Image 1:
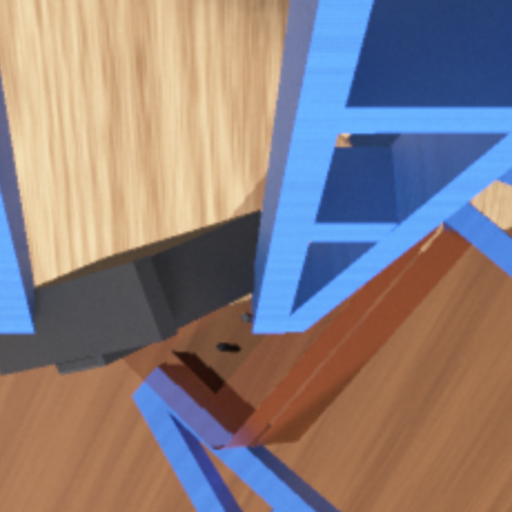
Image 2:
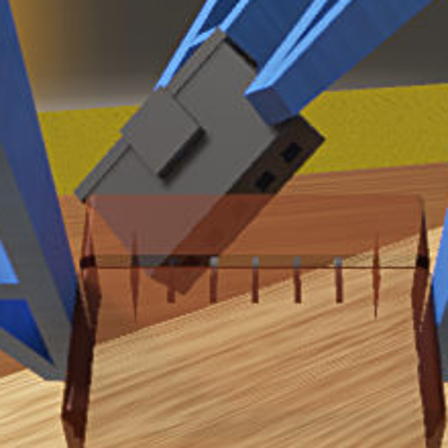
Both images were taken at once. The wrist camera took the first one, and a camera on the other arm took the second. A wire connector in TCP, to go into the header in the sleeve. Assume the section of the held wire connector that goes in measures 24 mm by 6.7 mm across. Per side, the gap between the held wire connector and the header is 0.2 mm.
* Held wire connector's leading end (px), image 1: (190, 265)
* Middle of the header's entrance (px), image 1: (265, 286)
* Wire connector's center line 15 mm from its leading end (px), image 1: (80, 315)
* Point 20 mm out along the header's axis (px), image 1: (192, 270)
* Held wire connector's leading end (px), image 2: (239, 209)
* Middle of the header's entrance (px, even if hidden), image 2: (255, 248)
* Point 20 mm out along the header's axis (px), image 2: (256, 116)
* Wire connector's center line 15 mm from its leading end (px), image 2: (172, 134)
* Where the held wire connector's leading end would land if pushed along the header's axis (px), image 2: (238, 276)
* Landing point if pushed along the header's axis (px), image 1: (225, 273)
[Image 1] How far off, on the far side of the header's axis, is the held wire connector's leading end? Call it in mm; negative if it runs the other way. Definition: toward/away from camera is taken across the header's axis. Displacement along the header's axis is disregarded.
4.7
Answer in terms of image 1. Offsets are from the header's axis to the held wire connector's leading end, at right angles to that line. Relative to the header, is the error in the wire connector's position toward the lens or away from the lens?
Away from the lens
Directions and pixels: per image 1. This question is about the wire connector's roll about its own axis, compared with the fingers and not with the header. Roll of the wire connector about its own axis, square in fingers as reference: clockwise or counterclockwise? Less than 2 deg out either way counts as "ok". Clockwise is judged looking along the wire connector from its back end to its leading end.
Counterclockwise
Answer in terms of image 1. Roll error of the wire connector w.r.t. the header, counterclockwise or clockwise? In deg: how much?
Clockwise, 36 deg
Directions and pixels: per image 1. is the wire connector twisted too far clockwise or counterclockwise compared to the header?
clockwise
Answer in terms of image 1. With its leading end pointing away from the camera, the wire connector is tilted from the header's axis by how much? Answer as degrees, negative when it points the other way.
-19
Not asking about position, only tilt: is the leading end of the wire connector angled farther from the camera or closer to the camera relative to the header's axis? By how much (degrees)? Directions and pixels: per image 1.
Closer, 19 deg
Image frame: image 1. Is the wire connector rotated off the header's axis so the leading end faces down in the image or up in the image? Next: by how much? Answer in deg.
Up, 27 deg
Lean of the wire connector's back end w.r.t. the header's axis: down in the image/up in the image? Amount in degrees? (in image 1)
Down, 27 deg
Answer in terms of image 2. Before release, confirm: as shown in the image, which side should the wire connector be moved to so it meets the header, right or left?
Right
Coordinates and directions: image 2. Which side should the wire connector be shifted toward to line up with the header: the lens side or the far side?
the lens side
